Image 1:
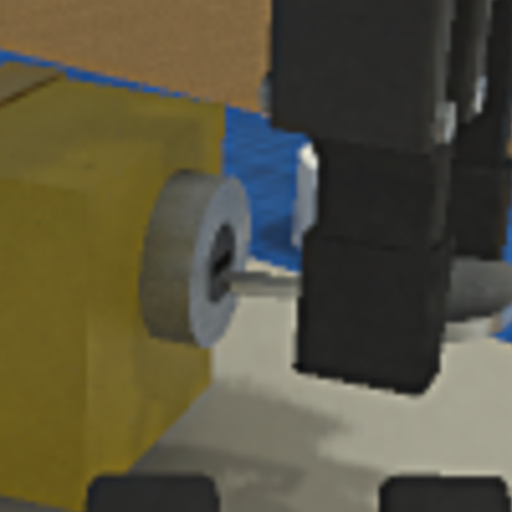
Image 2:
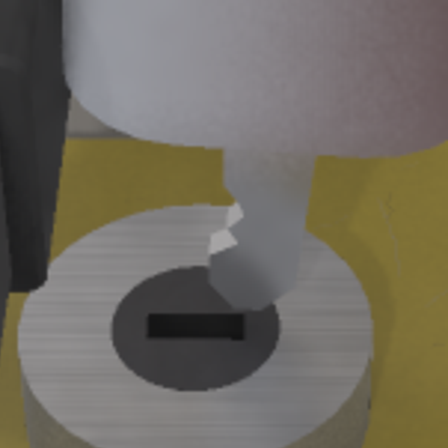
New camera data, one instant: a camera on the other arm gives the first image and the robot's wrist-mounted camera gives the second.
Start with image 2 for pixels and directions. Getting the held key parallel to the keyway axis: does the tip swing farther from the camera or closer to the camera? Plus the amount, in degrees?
Closer, 8°
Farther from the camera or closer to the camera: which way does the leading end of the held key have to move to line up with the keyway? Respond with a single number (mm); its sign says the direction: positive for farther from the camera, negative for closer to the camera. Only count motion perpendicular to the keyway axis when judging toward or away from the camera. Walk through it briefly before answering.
Image 2: tip at (247, 299), keyway at (195, 327)
Image 1: tip at (222, 280), keyway at (221, 264)
Let g be the gap along the axis, d the offset away from image 2's camera, and s the offset to the right in image 2
s ≈ 3.8 mm
In image 2 it looks 1.8 mm out along the axis: 0.69 g + 0.72 d - 0.01 s = 1.8
In image 1 it looks 2.4 mm across the axis (down is positive): 0.92 d + 0.4 s = 2.4
Solving: g = 1.7 mm, d = 1.0 mm
Answer: -1.0
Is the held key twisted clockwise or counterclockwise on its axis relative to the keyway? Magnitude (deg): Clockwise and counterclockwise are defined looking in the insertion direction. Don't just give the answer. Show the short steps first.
Across its tip, its midline runs from (234, 298) to (260, 300)
Matched to the keyway, that would run from (234, 298) to (260, 300)
So it's rolled about 0°
Answer: 0°
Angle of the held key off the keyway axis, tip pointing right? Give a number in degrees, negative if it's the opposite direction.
-5
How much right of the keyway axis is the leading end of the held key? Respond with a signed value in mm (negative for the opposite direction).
3.8
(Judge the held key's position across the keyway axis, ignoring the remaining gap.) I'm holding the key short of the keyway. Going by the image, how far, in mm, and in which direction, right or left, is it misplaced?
3.8 mm, right
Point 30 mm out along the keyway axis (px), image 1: (410, 299)
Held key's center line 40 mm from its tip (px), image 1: (476, 300)
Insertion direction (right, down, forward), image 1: [-0.95, -0.21, 0.23]
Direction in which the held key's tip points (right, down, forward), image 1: [-0.92, -0.13, 0.38]
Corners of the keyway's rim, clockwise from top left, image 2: (147, 314), (245, 314), (244, 340), (145, 339)
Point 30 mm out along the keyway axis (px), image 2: (185, 0)
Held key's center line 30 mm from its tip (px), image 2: (285, 14)
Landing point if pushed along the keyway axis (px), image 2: (247, 316)
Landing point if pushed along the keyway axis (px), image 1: (211, 278)
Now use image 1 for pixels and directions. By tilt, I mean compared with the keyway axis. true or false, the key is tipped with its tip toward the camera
false
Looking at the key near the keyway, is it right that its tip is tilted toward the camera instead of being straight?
No
